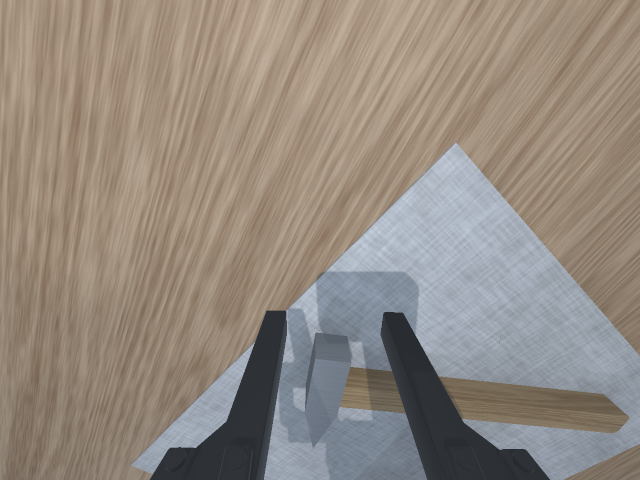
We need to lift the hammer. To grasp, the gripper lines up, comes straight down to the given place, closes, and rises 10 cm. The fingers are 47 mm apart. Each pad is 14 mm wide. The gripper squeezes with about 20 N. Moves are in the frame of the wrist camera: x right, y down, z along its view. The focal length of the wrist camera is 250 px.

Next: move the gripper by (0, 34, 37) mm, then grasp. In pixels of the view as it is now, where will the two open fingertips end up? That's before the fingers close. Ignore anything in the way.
(293, 356) and (366, 357)

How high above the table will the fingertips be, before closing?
16 mm

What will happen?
It's held firmly, and lifts cleanly.
